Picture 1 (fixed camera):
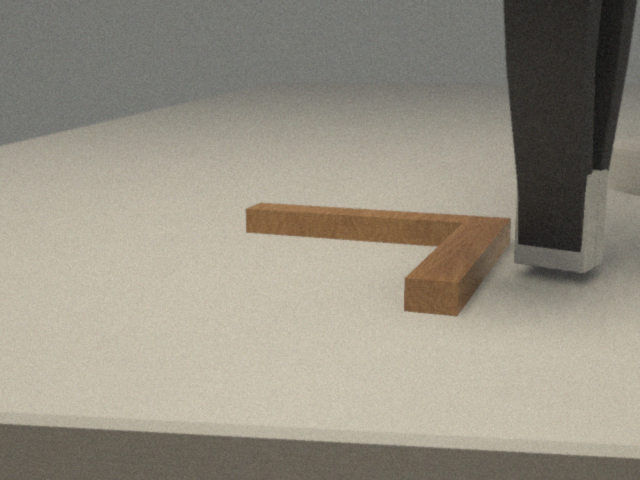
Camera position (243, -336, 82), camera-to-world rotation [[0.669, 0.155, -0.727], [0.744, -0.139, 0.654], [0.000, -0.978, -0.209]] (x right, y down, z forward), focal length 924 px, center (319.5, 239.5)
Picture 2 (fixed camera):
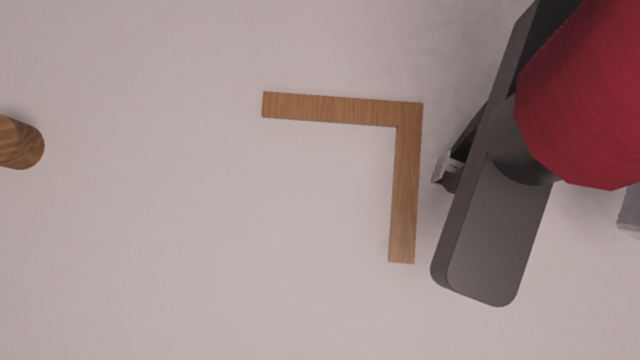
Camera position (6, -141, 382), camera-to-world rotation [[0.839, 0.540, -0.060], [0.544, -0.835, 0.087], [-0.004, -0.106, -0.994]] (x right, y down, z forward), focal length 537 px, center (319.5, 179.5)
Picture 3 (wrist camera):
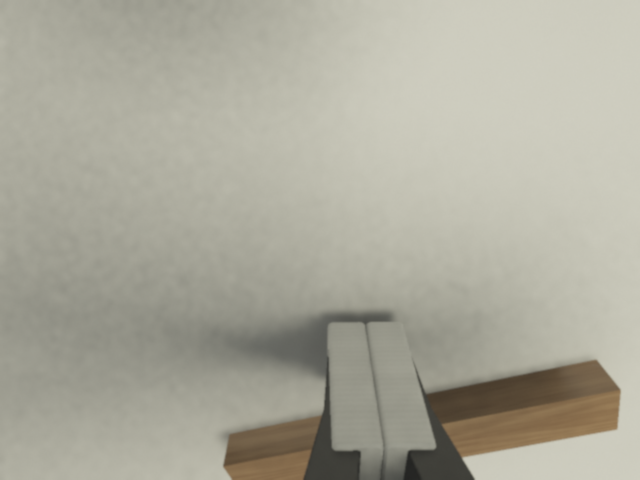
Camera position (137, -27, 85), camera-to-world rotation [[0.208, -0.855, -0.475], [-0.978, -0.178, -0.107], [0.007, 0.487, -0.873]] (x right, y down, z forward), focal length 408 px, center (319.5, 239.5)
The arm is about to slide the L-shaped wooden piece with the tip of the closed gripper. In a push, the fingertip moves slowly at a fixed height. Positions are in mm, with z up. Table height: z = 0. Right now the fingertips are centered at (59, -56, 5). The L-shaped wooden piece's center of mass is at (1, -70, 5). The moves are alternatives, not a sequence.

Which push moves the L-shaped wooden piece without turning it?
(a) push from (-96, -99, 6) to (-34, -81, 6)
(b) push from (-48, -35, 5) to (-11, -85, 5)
(a)
